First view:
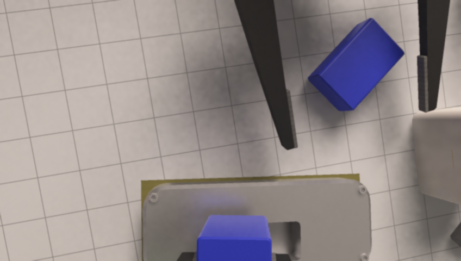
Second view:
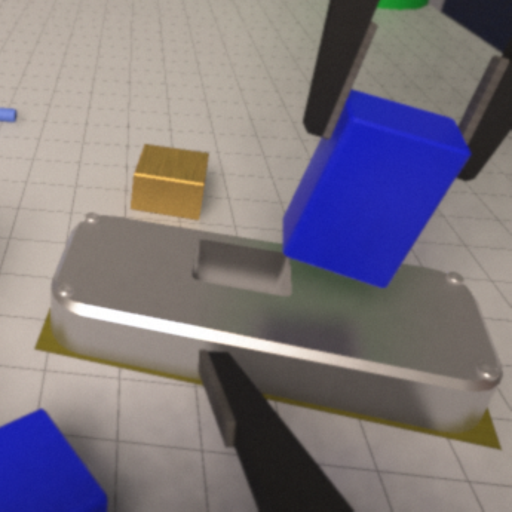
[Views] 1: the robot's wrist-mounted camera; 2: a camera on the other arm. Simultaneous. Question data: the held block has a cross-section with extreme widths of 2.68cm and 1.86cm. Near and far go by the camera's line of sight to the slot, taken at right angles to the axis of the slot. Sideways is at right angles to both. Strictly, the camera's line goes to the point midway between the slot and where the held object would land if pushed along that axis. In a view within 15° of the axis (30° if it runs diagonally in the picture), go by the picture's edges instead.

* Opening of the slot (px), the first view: [274, 242]
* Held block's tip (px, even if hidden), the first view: [237, 235]
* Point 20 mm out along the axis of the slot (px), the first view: [284, 251]
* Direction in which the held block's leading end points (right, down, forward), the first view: [0.03, 0.00, 1.00]
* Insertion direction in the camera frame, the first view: [-0.15, 0.04, 0.99]
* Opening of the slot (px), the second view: [241, 266]
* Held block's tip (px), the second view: [331, 252]
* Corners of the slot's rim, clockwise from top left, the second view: [196, 238], [289, 253], [291, 297], [191, 279]
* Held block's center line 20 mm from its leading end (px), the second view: [364, 192]
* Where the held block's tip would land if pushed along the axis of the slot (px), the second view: [318, 297]
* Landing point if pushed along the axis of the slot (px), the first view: [232, 228]
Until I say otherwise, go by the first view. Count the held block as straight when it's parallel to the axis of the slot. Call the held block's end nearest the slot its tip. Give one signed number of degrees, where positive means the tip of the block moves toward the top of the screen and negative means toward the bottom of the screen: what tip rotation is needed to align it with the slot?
-2
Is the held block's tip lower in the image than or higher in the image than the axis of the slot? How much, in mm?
7.1 mm higher
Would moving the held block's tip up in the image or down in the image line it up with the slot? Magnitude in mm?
7.1 mm down
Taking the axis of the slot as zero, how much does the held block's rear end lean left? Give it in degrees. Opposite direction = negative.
10
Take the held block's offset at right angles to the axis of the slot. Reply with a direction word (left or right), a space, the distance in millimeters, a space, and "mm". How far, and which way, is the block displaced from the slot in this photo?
left 21.1 mm
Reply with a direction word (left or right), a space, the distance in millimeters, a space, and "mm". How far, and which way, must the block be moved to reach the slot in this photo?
right 21.1 mm
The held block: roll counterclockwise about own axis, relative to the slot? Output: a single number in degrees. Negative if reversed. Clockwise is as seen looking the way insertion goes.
-2
